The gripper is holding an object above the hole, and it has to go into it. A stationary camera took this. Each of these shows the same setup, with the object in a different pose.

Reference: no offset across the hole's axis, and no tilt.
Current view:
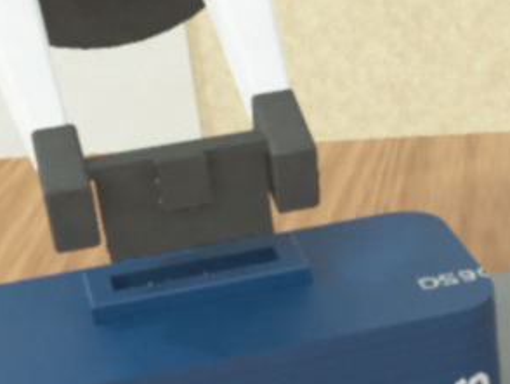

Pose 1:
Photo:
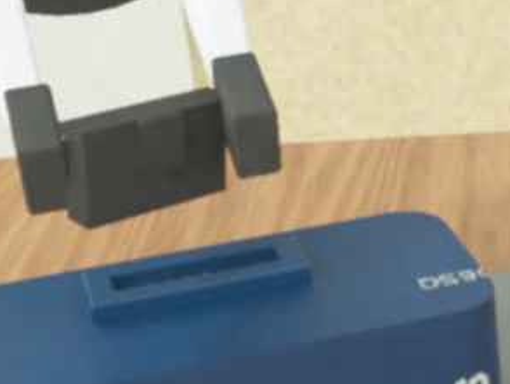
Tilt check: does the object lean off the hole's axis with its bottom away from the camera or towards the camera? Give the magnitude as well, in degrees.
3.0° away

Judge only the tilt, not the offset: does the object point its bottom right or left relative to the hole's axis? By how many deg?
8.0° left

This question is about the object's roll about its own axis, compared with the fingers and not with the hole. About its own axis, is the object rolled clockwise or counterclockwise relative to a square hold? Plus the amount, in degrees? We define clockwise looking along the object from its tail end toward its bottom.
27.8° counterclockwise

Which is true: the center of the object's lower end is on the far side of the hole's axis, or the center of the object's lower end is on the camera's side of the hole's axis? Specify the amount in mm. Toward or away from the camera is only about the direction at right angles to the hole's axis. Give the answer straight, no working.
0 mm

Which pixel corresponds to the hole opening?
(195, 268)

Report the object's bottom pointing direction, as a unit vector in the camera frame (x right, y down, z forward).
[-0.09, 0.87, 0.48]

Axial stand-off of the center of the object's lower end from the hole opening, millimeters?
12 mm

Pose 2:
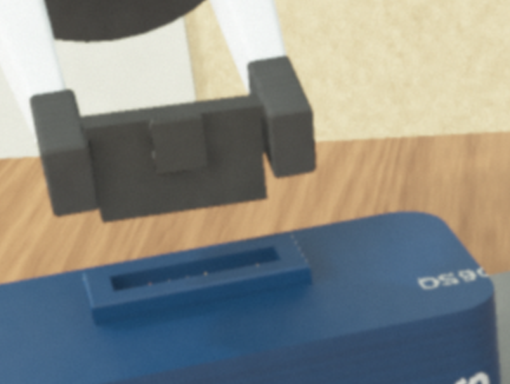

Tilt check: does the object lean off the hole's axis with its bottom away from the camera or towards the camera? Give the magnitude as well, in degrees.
1.6° away

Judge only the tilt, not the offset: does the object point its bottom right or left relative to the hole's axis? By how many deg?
2.1° left

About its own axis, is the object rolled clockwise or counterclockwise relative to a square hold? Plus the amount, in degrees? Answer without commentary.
0.0°

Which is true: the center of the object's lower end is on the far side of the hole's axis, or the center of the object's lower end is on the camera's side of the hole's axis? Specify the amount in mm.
2 mm to the far side

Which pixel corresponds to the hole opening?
(195, 268)

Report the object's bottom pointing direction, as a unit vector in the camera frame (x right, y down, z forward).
[0.01, 0.87, 0.49]

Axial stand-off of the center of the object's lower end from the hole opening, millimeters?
10 mm

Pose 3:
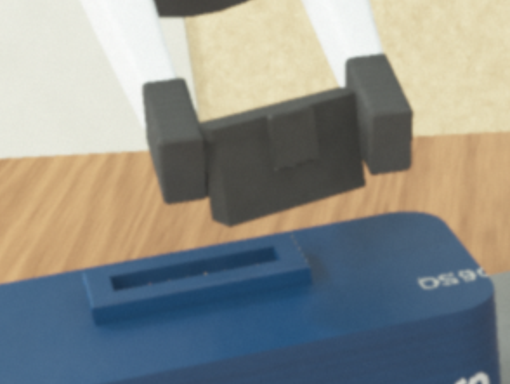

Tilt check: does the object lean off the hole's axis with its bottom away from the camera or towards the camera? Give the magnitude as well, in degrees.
5.0° towards

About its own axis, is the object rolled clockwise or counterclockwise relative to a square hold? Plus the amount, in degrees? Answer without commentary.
21.3° counterclockwise

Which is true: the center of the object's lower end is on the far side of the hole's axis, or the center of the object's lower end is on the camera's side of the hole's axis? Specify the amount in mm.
2 mm to the far side

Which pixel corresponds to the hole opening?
(195, 268)

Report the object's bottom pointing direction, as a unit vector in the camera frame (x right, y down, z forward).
[0.07, 0.92, 0.39]

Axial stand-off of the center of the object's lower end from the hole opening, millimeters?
8 mm

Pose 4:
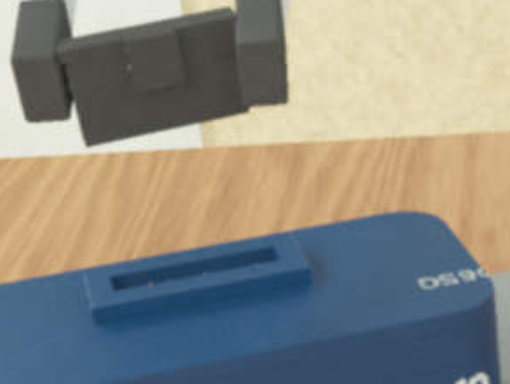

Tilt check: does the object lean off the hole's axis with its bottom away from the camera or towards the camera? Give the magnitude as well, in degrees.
1.8° away

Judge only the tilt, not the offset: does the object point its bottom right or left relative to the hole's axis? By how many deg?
2.5° right

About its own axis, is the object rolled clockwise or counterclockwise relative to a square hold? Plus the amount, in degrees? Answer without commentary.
13.1° counterclockwise

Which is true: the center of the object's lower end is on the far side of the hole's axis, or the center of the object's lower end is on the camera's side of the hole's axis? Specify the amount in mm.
7 mm to the far side

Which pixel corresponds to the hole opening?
(195, 268)

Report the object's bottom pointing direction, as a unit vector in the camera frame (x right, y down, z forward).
[0.09, 0.86, 0.50]

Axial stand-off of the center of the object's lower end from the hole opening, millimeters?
23 mm

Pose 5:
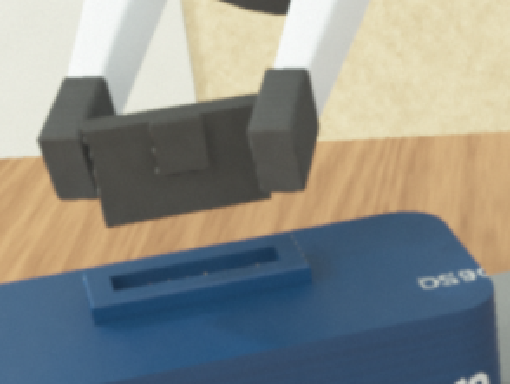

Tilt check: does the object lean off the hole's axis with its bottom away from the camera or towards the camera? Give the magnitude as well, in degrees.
0.4° towards

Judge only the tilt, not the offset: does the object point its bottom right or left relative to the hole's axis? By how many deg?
0.1° right

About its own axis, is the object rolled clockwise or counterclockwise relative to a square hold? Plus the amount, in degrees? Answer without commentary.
23.2° counterclockwise

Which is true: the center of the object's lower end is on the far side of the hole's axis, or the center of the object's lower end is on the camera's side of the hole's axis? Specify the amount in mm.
0 mm

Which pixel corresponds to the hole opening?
(195, 268)

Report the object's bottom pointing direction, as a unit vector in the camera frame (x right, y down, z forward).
[0.06, 0.88, 0.46]

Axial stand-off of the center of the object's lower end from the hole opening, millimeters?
11 mm

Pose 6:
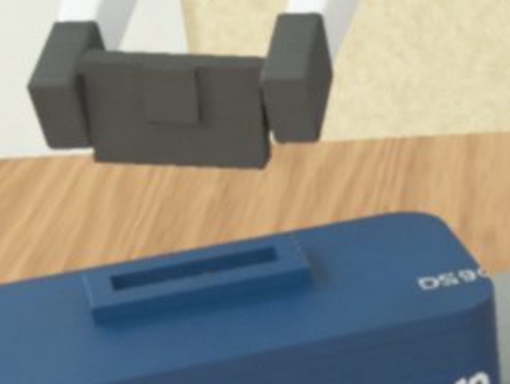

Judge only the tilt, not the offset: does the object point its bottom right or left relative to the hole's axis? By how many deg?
4.2° left

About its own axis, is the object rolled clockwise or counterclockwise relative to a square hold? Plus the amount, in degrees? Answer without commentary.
0.0°

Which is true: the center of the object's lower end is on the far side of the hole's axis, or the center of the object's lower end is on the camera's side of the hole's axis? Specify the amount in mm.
7 mm to the camera's side

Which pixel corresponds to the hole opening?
(195, 268)

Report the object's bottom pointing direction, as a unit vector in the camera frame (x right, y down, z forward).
[-0.02, 0.89, 0.46]

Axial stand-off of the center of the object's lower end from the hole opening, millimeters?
21 mm

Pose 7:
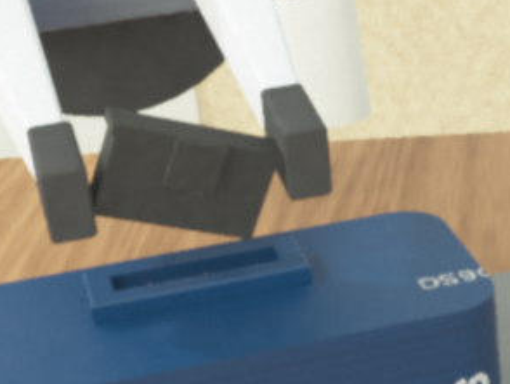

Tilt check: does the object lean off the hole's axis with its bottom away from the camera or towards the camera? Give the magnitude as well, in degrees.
6.6° away

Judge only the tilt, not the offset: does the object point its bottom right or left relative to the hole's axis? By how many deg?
23.8° left

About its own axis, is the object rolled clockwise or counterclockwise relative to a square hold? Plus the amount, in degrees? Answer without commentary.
1.4° counterclockwise

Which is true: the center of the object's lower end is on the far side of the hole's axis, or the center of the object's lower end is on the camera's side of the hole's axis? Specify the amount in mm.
1 mm to the far side

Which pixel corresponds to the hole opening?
(195, 268)

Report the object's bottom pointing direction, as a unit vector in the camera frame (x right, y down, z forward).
[-0.37, 0.82, 0.44]

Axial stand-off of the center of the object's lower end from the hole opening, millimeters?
9 mm
